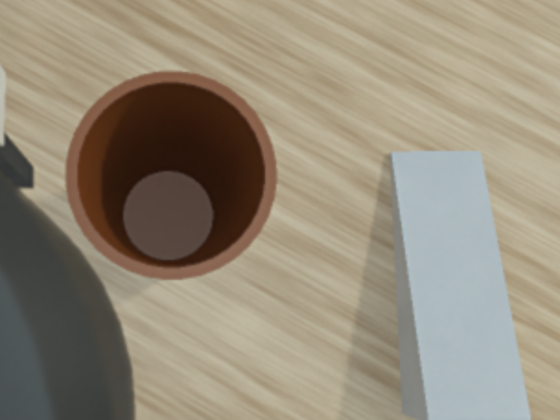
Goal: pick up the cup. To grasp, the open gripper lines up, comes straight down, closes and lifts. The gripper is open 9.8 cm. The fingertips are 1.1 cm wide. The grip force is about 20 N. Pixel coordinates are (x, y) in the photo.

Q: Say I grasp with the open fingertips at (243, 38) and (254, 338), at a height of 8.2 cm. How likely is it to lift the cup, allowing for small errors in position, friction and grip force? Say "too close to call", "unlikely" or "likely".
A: too close to call
